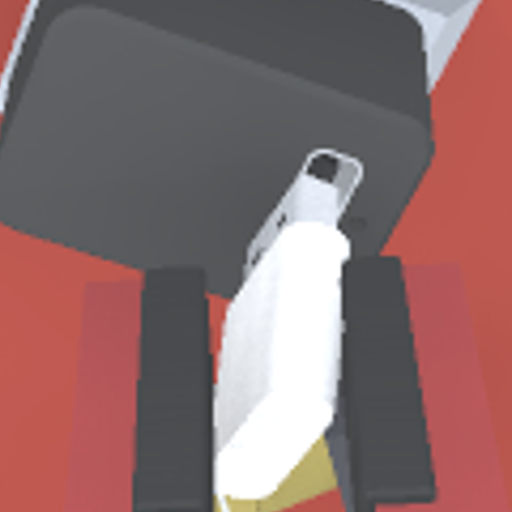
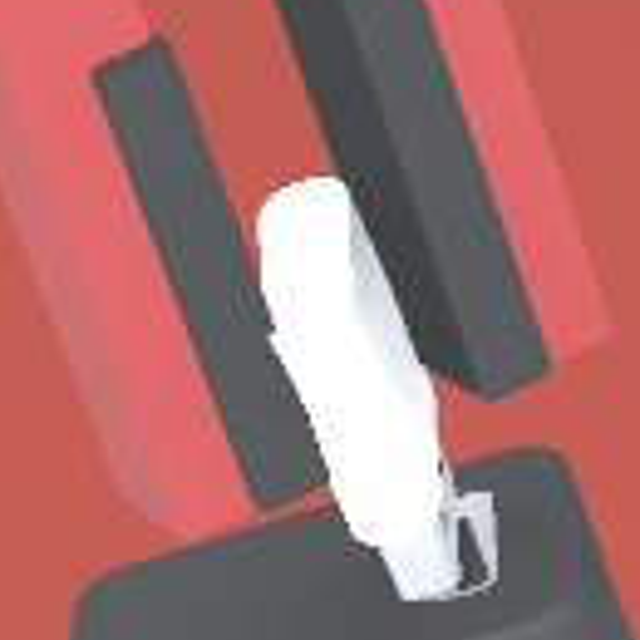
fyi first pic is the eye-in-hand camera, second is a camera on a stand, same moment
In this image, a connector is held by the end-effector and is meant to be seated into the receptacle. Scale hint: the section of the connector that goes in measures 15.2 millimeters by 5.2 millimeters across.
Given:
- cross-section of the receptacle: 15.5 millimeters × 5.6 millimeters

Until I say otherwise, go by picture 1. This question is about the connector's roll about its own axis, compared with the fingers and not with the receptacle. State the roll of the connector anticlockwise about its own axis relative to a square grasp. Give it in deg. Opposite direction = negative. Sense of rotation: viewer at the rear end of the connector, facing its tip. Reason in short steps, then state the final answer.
Across its tip, its midline runs from (272, 212) to (314, 228)
Square in the fingers, that would run from (270, 219) to (316, 221)
So it's rolled about 27° clockwise
Answer: -27

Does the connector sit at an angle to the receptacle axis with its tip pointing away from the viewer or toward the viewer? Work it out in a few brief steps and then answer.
If it were straight, the connector would be seen about 36° from end-on
It's seen about 47° from end-on
Its rear end leans 47 - 36 = 11° away from the viewer, so its tip points toward the viewer
Answer: toward

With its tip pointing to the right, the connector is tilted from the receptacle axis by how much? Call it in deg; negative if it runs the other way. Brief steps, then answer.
Tip at (293, 220)
30 mm back along its center line: (270, 429)
If it were straight, that would be at (292, 395)
The difference has a component of 23.4 px to the left
At about 9.71 px/mm, that's 23.4 / 9.71 = 2.4 mm
Its rear end leans asin(2.4 / 30) = 5° that way, so its tip points to the right
Answer: 5

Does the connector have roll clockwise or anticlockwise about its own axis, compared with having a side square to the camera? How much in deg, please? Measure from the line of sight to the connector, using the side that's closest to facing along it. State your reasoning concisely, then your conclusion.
Across its tip, its midline runs from (272, 212) to (314, 228)
Square to the camera, that would run from (270, 217) to (316, 222)
So it's rolled about 21° clockwise
Answer: clockwise, 21 deg
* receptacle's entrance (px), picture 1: (312, 209)
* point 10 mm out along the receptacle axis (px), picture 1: (313, 262)
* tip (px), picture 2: (428, 537)
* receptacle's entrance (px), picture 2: (458, 546)
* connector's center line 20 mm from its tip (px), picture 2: (353, 366)
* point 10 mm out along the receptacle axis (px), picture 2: (421, 449)
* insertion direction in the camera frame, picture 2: [0.27, 0.83, 0.49]
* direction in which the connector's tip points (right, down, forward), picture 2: [0.25, 0.72, 0.65]
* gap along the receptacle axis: 2.1 mm
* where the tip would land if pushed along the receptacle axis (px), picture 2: (435, 557)
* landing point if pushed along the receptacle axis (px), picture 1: (293, 209)

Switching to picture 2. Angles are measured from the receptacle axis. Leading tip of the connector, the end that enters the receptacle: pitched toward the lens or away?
Away

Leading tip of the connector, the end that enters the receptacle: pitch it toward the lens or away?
Toward the lens
